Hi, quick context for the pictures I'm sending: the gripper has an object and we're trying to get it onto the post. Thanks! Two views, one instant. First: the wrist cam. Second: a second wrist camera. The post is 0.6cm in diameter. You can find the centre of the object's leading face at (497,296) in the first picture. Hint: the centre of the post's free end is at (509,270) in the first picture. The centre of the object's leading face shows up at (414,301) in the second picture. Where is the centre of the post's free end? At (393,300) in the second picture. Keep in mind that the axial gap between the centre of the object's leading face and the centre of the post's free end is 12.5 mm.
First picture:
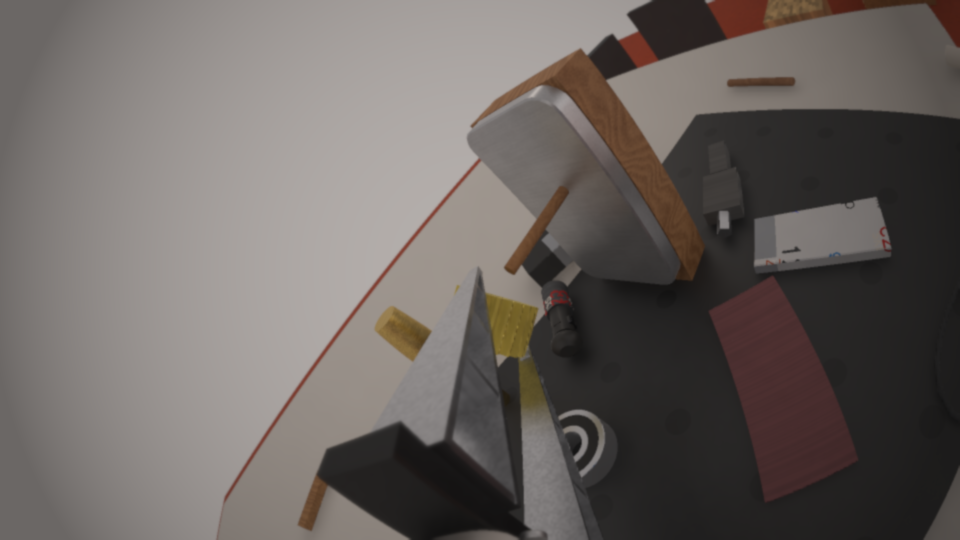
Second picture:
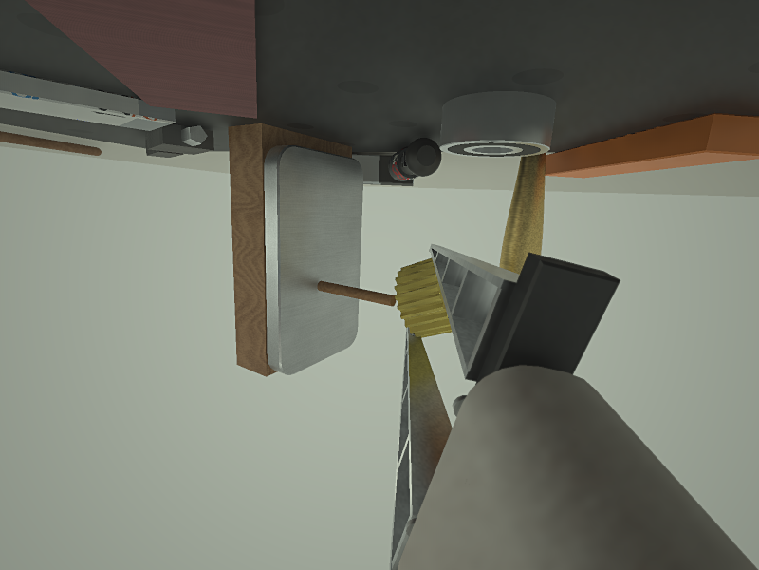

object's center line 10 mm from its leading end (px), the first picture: (491,318)
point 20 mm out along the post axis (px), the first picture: (484,307)
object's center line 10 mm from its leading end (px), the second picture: (431,297)
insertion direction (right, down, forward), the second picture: [-0.84, -0.16, 0.51]
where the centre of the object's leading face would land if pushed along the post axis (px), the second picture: (392,297)
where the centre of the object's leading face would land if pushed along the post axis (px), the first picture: (513,273)
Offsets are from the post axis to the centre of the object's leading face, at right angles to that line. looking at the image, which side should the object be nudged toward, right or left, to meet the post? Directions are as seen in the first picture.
left
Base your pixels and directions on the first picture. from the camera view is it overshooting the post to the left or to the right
to the right
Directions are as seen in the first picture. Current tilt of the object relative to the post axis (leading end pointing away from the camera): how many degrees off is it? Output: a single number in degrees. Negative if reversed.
-14
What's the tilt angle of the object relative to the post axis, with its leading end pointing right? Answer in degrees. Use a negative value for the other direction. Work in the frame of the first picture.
-19
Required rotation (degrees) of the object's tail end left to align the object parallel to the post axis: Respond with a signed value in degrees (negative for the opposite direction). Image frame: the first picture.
19
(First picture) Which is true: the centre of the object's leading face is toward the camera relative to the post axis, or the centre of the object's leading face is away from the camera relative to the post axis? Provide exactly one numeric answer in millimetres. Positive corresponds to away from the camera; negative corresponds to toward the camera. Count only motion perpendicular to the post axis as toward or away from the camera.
0.3
